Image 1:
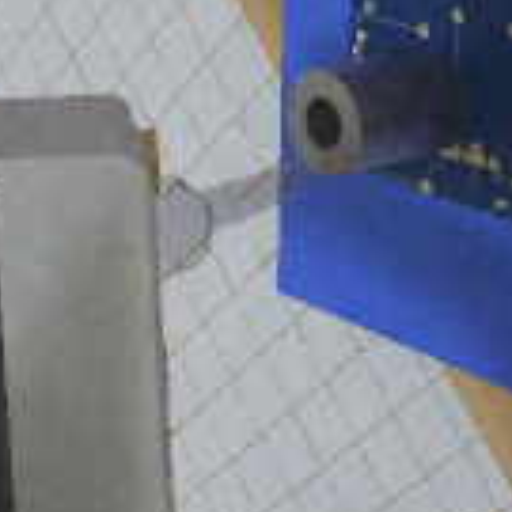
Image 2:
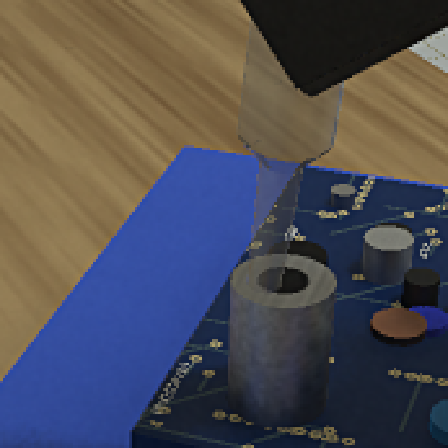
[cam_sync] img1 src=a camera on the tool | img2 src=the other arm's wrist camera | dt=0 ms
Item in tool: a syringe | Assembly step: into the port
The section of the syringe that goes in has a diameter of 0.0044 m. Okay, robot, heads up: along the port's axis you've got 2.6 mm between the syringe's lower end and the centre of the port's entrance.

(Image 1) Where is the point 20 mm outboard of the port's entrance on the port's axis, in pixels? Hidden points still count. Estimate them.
(173, 157)
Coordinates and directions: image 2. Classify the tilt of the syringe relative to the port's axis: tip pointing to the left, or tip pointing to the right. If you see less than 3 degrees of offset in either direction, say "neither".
Left
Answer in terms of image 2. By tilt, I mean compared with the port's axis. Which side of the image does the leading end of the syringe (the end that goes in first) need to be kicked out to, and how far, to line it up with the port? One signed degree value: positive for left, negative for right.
-5°
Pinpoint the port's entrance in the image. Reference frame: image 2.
(283, 280)
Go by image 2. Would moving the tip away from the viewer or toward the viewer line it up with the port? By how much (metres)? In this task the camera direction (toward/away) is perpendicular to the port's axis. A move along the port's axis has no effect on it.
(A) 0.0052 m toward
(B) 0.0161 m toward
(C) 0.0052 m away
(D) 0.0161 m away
C
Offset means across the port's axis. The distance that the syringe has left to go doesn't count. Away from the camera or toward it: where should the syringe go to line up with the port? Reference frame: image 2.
Away from it
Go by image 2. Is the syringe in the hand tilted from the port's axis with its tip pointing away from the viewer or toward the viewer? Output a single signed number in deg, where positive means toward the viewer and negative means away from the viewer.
-4
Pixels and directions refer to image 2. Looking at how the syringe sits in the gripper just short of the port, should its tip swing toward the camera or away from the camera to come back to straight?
Its tip should swing 4° toward the camera.
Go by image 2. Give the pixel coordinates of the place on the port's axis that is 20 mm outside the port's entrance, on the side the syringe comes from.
(293, 111)
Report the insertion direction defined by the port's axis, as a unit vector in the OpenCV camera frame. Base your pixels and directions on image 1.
[0.79, -0.20, 0.59]
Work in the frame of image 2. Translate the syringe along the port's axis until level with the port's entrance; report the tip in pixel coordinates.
(262, 304)
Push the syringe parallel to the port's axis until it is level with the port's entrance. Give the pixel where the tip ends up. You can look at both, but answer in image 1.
(317, 172)
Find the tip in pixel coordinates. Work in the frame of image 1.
(299, 177)
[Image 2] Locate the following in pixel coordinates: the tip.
(263, 283)
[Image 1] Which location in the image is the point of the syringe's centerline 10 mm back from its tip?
(232, 201)
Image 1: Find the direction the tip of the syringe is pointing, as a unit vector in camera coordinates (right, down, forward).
[0.72, -0.27, 0.64]
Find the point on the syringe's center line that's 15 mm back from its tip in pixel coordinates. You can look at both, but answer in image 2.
(281, 160)
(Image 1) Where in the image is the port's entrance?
(322, 123)
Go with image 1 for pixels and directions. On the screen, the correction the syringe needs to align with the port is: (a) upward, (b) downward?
(a) upward
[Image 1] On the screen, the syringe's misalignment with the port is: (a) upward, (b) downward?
(b) downward
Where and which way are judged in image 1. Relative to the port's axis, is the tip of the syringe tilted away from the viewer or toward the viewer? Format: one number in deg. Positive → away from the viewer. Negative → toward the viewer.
4
